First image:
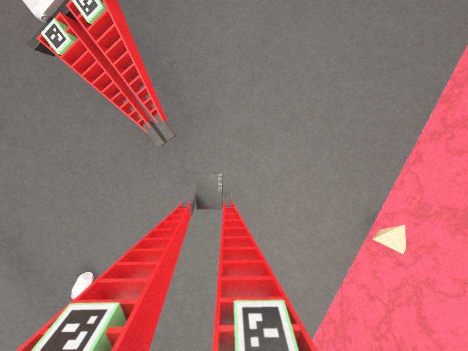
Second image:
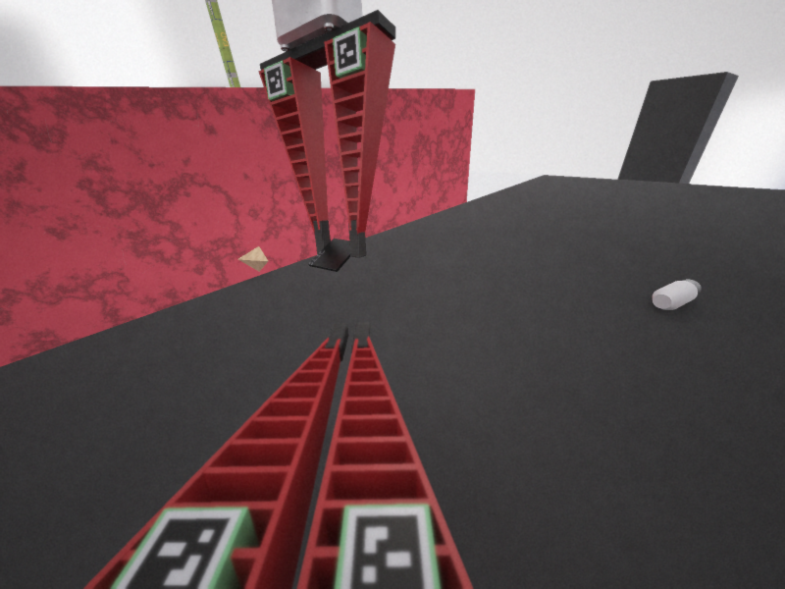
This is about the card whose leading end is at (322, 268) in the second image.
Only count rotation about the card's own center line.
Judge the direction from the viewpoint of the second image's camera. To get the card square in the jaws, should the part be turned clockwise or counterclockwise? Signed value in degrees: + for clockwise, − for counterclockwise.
-6.7
